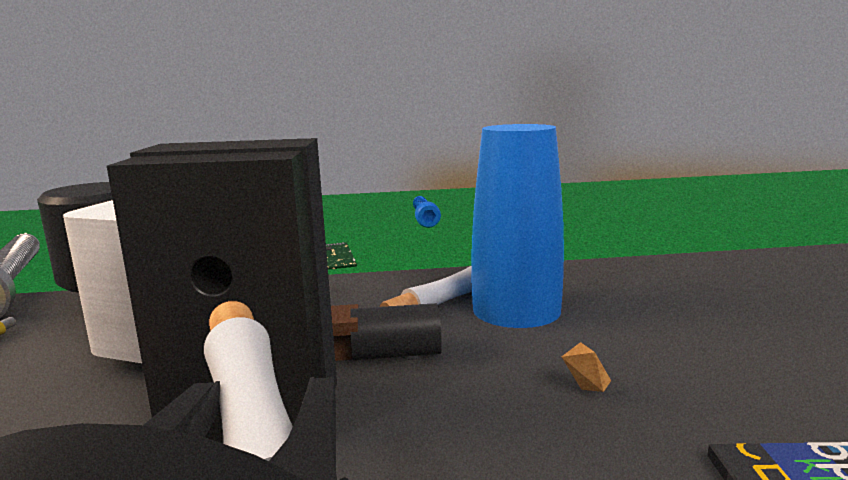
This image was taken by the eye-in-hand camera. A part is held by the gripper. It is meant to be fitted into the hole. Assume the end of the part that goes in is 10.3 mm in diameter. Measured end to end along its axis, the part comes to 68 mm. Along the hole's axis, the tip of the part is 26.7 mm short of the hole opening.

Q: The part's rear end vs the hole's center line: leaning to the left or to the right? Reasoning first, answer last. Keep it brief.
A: Tip at [231, 319]
50 mm back along its center line: [257, 432]
If it were straight, that would be at [146, 439]
The difference has a component of 104.2 px to the right
At about 5.88 px/mm, that's 104.2 / 5.88 = 17.7 mm
Its rear end leans asin(17.7 / 50) = 21° that way, so its tip points to the left
Final answer: Right
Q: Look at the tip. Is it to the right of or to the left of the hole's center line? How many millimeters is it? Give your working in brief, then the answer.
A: Tip at [231, 319], hole at [211, 276]
Gap along the axis ≈ 26.7 mm
Pushed straight in, it lands at [257, 283]
Its miss has a component of 45.5 px to the right
Scale that way ≈ 3.46 px/mm
Offset = 45.5 / 3.46 = 13.2 mm
Final answer: Right, 13.2 mm
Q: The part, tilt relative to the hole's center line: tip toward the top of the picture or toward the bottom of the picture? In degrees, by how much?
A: Up, 1°
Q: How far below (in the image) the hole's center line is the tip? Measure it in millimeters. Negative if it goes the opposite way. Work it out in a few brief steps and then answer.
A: Tip at [231, 319], hole at [211, 276]
Gap along the axis ≈ 26.7 mm
Pushed straight in, it lands at [257, 283]
Its miss has a component of 7.1 px toward the bottom of the picture
Scale that way ≈ 3.25 px/mm
Offset = 7.1 / 3.25 = 2.2 mm
Final answer: +2.2
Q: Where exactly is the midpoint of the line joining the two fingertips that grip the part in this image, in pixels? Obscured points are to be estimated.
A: [266, 390]
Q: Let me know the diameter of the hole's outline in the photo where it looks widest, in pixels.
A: 42 px
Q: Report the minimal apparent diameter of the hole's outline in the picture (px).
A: 37 px
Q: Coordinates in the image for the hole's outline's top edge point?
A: [209, 257]
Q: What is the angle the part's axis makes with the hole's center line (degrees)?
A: 21°
